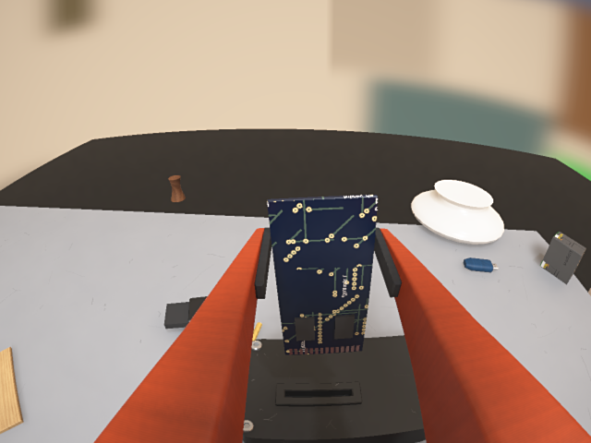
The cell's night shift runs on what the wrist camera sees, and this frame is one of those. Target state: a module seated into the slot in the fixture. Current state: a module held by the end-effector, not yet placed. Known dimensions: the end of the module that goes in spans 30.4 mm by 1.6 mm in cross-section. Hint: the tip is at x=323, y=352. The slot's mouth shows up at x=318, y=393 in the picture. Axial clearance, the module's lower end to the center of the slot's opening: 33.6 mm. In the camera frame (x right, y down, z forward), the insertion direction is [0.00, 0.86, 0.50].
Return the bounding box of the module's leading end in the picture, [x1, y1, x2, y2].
[285, 348, 362, 355]
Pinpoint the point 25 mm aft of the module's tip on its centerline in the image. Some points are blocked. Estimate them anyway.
x=324, y=307
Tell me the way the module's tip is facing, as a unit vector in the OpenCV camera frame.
[0.06, 0.89, 0.44]
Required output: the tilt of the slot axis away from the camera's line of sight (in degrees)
27.0
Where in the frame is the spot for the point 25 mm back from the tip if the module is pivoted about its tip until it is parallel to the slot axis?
x=328, y=310
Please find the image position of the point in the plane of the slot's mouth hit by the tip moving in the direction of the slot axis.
x=318, y=390
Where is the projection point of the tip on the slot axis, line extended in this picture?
x=323, y=355
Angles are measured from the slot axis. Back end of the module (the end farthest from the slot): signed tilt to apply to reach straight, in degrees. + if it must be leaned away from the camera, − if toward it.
-3.3°
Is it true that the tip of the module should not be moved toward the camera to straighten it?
Yes
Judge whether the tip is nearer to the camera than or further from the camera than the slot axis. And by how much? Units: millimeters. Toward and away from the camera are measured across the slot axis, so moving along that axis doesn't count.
2 mm further
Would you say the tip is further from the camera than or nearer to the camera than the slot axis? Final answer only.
Further
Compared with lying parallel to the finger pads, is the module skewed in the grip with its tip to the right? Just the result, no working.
Yes
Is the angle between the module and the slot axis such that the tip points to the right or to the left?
Right
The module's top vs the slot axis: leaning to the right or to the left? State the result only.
Left
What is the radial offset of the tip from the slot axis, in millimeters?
2
